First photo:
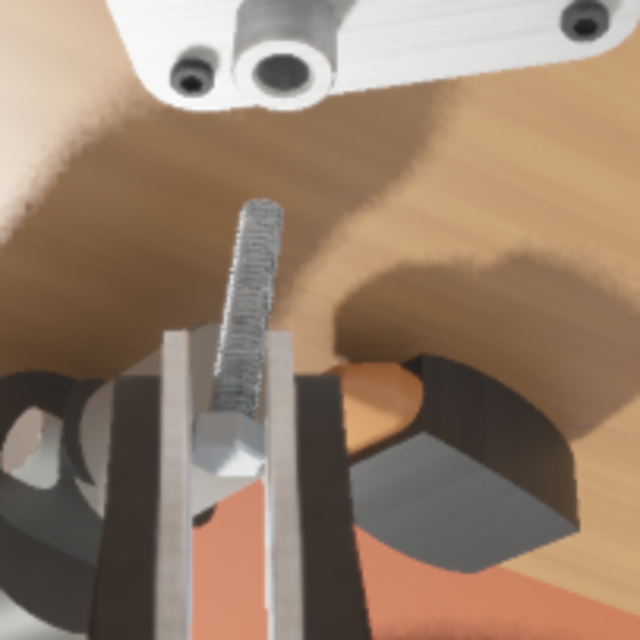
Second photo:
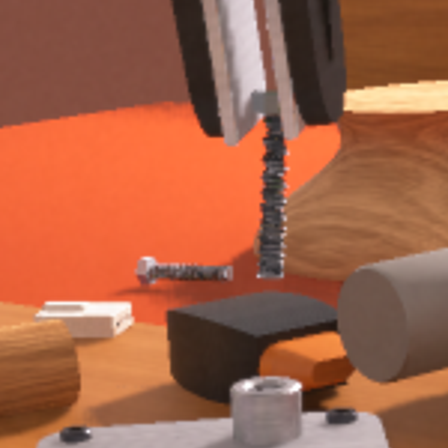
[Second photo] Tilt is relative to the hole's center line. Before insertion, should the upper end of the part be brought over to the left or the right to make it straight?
left

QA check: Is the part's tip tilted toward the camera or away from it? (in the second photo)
The tip is tilted 5° toward the camera.

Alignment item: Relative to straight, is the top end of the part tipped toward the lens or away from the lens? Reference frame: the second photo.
The top end is tipped 5° away from the lens.

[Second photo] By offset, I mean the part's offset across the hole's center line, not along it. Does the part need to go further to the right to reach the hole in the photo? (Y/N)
N

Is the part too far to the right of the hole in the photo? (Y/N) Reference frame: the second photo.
Y

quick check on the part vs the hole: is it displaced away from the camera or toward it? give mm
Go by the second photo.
away from the camera, 2.2 mm

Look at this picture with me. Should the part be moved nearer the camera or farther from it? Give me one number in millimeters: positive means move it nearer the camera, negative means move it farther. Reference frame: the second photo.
+2.2 mm

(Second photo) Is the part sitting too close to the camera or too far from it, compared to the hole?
Too far
